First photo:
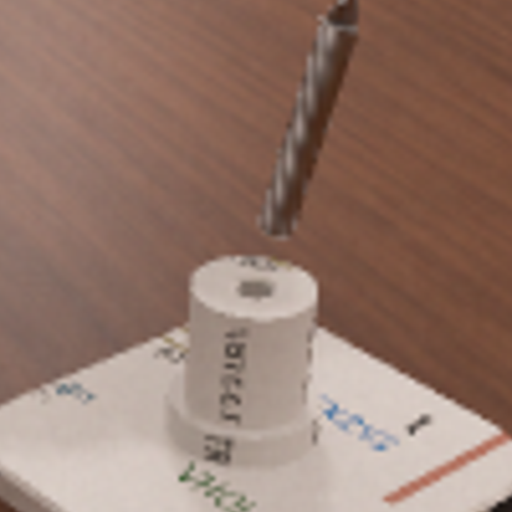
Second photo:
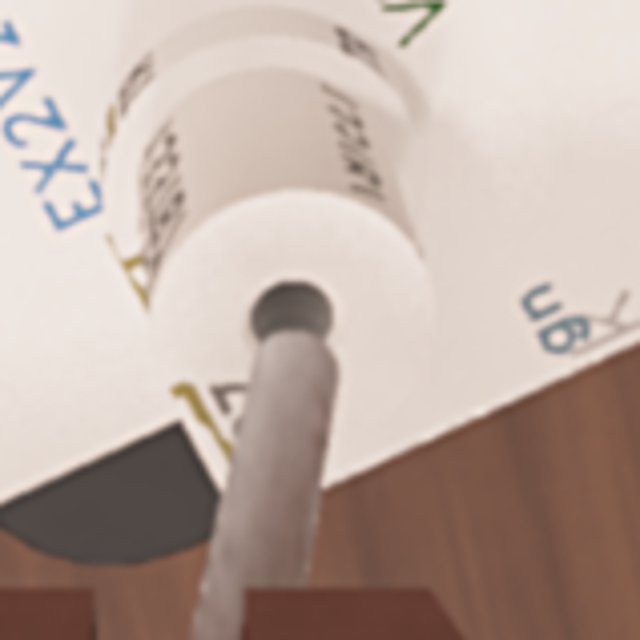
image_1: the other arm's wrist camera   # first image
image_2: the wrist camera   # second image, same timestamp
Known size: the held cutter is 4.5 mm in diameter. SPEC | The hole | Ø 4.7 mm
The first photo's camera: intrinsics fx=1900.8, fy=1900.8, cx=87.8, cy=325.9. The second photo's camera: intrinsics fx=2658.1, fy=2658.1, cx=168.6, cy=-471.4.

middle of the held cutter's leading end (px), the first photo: (274,230)
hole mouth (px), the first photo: (254,286)
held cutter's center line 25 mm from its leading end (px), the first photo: (335,37)
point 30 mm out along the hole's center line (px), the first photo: (274,60)
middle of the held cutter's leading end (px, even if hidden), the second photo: (297,367)
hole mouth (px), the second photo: (293,322)
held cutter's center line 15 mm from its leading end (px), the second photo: (264,535)
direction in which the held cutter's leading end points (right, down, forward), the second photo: [0.15, -0.21, 0.97]
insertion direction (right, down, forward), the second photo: [-0.06, -0.22, 0.97]
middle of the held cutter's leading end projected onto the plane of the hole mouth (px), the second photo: (278,278)
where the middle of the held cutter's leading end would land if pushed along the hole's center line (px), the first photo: (268,296)

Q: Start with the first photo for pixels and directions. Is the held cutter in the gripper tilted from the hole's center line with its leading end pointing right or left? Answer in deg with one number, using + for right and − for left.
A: -11

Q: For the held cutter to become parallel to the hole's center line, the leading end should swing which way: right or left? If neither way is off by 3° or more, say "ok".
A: right

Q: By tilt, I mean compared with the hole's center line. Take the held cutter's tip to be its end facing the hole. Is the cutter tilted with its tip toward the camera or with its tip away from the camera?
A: It's tilted 4° with its tip toward the camera.

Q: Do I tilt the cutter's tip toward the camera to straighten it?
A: No.

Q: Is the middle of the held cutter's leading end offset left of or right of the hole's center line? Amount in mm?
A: right, 1.8 mm

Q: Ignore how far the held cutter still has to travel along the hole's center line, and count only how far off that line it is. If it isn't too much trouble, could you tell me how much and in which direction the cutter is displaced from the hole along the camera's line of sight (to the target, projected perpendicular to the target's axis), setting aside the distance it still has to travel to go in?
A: 2.2 mm toward the camera
